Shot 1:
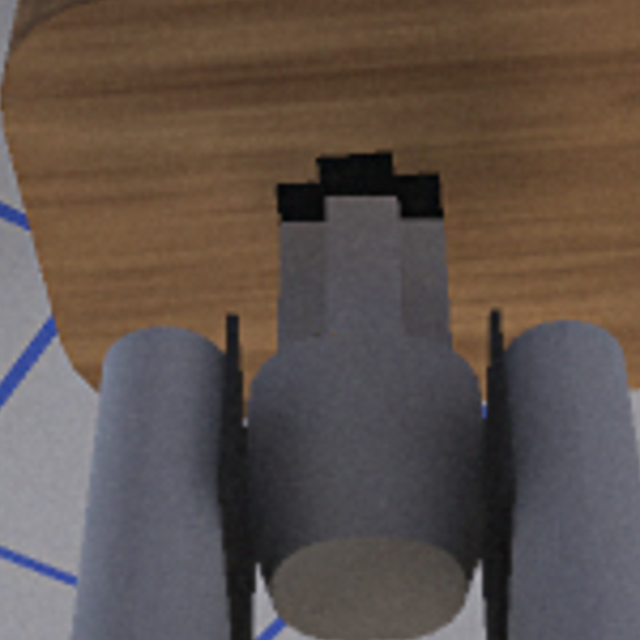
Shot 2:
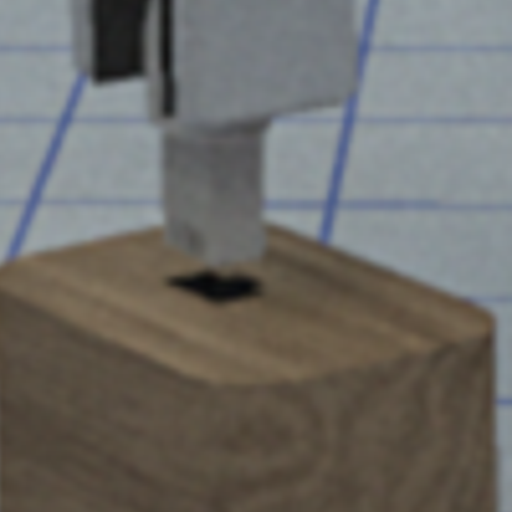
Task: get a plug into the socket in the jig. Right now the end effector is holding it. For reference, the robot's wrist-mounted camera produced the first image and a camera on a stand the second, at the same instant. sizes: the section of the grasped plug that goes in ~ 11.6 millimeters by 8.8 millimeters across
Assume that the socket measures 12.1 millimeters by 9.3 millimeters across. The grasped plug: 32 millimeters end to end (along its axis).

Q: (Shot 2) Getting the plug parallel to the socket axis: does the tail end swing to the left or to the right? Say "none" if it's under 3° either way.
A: none
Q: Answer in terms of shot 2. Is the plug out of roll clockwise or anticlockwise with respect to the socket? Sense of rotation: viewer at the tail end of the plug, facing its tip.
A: clockwise
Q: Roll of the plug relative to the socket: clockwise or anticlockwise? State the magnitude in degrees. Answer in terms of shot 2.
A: 4° clockwise
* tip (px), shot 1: (363, 254)
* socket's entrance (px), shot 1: (361, 216)
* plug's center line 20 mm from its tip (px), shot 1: (366, 451)
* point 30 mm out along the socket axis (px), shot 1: (366, 515)
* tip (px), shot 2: (213, 251)
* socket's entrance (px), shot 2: (213, 287)
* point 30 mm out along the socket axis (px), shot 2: (207, 35)
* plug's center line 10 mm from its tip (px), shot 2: (210, 167)
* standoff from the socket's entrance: 4.4 mm
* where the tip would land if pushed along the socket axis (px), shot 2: (214, 287)
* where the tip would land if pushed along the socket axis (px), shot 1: (362, 216)
